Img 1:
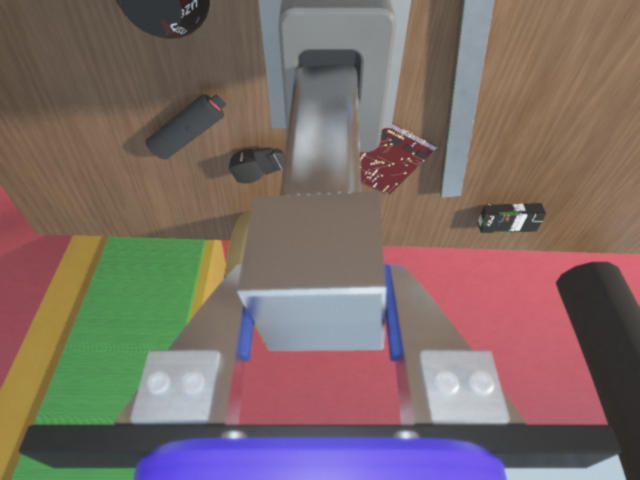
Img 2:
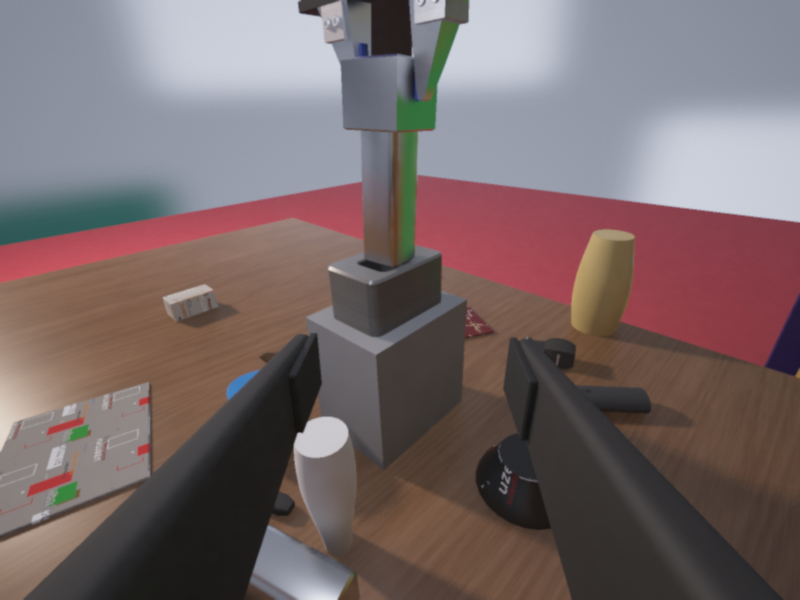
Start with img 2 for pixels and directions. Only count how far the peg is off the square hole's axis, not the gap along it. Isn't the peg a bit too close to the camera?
No

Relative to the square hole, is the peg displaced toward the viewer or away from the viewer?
Away from the viewer

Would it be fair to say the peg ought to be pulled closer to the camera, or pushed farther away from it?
pulled

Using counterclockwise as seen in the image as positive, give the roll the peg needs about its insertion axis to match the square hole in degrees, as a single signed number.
-6

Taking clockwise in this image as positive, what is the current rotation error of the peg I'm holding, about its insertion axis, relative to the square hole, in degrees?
-6°

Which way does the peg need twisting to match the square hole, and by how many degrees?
Clockwise, 6°

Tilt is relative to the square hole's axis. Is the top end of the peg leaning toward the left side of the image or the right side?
Right side

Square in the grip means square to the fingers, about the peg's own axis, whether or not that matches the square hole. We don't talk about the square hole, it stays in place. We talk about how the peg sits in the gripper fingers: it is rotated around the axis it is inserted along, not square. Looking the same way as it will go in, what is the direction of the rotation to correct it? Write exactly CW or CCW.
CW

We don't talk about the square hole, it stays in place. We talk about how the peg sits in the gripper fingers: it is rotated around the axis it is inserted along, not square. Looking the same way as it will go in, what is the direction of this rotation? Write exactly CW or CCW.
CCW

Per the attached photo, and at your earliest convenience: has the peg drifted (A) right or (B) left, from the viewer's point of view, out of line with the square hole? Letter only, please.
A

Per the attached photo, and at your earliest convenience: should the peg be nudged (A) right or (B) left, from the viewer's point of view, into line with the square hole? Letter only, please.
B

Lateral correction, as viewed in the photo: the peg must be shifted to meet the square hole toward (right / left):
Left
